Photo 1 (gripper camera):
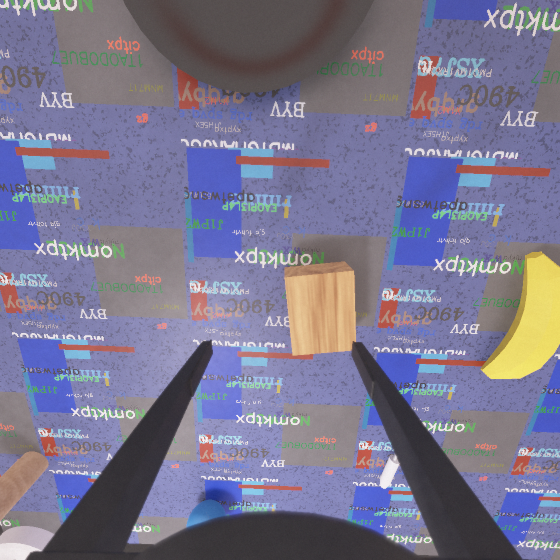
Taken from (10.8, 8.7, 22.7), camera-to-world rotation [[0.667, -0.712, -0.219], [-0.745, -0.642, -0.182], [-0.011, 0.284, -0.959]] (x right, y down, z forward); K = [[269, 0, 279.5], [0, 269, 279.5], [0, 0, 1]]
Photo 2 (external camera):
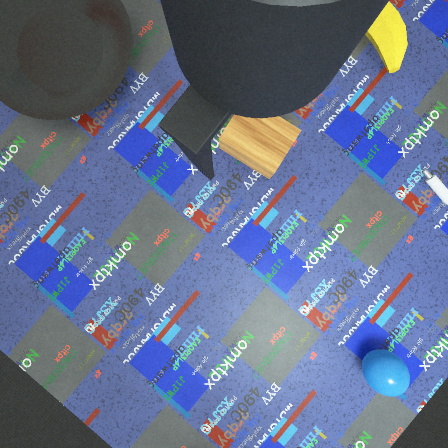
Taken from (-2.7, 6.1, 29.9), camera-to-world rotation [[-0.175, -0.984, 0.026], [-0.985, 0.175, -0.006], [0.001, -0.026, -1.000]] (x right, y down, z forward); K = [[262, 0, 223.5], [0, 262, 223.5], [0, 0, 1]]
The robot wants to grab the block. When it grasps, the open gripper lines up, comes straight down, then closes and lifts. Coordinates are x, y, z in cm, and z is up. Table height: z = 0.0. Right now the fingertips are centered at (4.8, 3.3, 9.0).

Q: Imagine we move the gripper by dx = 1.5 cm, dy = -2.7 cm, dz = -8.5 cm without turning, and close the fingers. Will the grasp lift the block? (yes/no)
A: yes

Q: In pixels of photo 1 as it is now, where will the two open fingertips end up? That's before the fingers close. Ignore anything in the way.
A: (271, 303) and (361, 304)

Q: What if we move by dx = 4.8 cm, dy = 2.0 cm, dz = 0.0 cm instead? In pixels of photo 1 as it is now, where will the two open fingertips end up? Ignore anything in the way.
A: (239, 263) and (392, 264)
